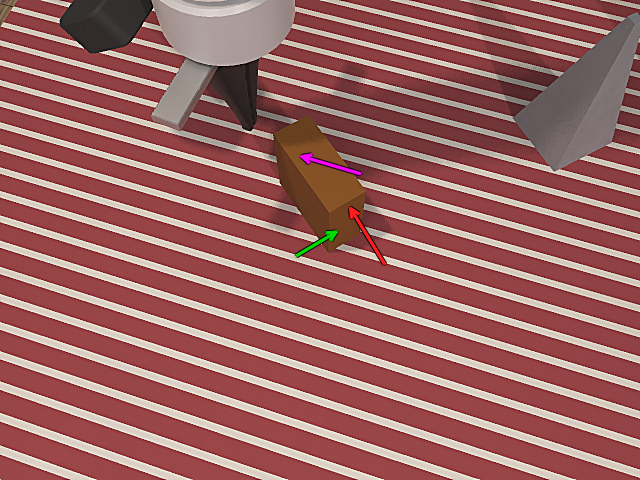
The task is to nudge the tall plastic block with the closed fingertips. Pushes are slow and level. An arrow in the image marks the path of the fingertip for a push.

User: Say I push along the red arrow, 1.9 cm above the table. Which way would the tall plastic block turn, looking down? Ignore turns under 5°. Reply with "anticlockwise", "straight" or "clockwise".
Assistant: anticlockwise
